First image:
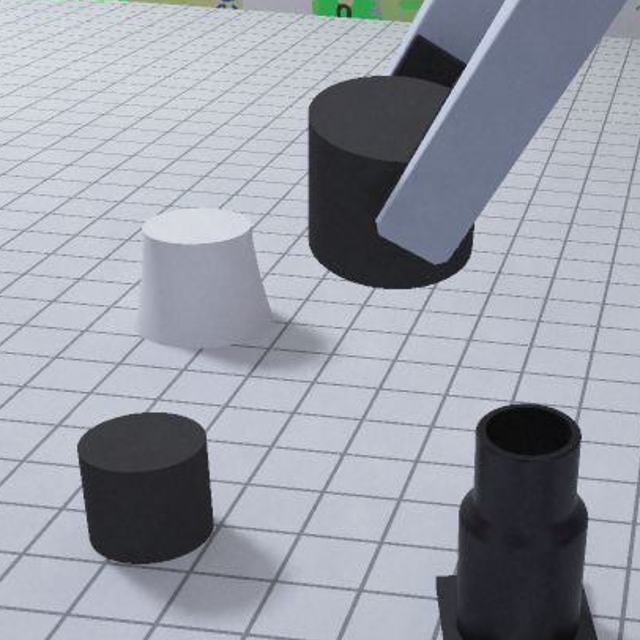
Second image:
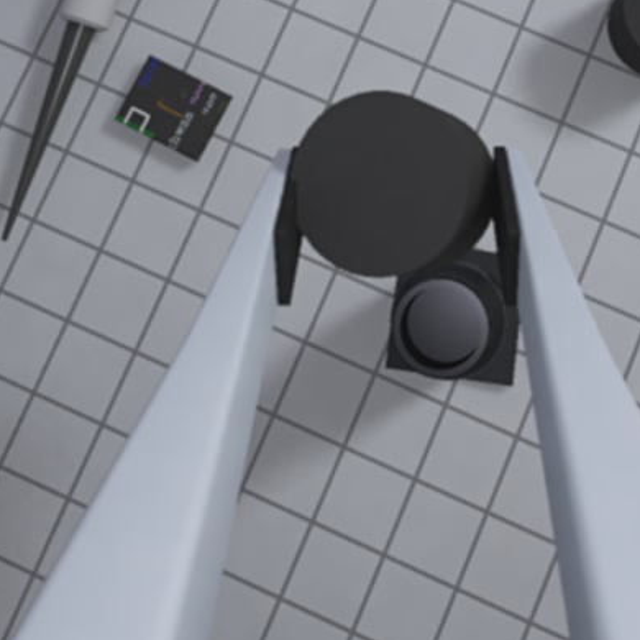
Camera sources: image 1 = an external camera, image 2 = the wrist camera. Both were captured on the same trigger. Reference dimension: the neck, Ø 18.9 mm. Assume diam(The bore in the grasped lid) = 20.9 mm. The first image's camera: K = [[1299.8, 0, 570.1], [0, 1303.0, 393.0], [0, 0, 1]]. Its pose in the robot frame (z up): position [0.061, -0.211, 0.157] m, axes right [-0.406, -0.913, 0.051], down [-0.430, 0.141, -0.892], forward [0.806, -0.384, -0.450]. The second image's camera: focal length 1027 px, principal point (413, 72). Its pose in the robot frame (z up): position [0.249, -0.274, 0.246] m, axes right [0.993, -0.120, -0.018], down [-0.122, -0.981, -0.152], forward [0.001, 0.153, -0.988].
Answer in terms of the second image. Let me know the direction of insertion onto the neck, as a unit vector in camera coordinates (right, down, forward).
[0.11, 0.16, 0.98]

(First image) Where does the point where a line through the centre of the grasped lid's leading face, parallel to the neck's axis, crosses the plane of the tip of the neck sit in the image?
(392, 446)

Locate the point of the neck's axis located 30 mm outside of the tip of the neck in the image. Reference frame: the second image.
(425, 343)

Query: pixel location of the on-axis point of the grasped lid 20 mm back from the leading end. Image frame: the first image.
(396, 129)

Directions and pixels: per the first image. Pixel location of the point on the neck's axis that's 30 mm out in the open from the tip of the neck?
(537, 280)

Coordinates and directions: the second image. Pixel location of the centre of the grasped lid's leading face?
(418, 188)

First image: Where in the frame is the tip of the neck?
(528, 430)

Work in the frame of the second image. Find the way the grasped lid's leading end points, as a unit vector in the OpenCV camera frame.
[0.26, 0.14, 0.96]

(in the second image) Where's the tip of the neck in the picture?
(440, 328)

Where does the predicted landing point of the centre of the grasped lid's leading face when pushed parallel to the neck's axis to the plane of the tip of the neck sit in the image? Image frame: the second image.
(438, 198)

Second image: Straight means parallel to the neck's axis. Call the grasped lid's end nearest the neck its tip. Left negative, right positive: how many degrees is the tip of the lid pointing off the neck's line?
9°

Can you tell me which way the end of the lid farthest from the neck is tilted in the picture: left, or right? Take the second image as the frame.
Left

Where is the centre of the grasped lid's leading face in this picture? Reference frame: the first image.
(391, 242)

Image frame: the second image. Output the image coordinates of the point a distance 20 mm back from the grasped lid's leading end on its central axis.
(381, 183)

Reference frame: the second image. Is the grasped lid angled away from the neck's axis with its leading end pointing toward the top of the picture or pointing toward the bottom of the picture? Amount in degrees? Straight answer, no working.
Up, 1°

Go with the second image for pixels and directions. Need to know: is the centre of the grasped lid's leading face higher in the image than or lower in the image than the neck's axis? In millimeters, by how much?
Higher, 24.5 mm

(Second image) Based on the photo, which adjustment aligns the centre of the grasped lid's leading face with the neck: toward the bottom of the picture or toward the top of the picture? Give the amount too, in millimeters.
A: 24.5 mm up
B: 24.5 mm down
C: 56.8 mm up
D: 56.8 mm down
B
